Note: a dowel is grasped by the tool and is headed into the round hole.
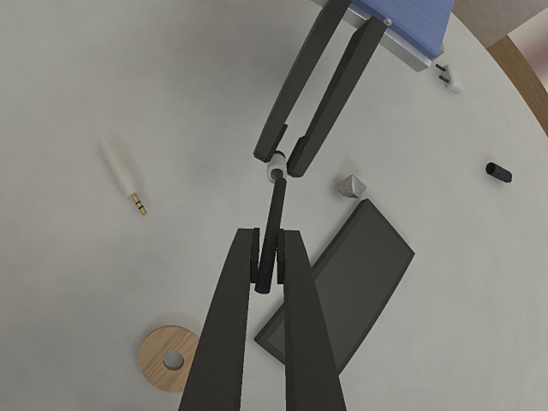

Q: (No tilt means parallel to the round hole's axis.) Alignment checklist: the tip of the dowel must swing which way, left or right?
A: left

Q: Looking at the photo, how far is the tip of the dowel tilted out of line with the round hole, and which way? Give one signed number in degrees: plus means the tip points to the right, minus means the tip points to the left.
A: 8°

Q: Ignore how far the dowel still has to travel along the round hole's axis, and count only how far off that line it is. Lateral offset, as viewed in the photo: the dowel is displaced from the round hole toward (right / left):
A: Right

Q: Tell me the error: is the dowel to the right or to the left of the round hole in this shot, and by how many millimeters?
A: To the right, 1.7 millimeters

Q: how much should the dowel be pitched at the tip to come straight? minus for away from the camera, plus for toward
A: -19°

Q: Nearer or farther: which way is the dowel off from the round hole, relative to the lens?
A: Farther

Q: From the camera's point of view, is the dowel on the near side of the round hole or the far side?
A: The far side.

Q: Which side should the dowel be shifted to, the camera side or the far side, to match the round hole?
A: The camera side, 2.9 mm.
